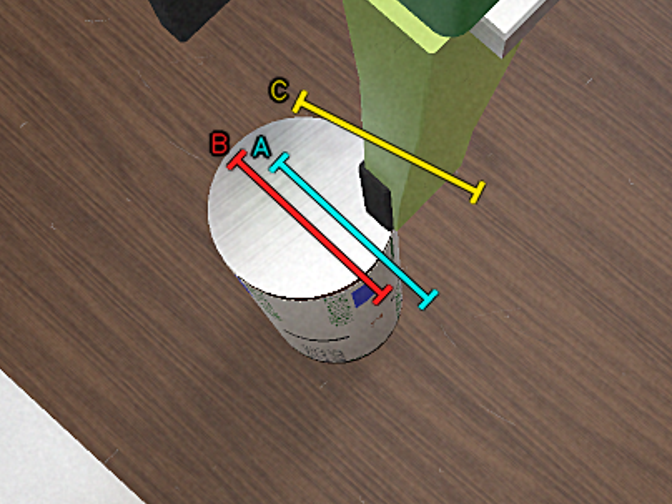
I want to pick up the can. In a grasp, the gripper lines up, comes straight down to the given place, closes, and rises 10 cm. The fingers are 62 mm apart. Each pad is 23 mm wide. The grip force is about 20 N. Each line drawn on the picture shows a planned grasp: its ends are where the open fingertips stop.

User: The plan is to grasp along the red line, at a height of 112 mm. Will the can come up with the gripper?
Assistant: Yes.
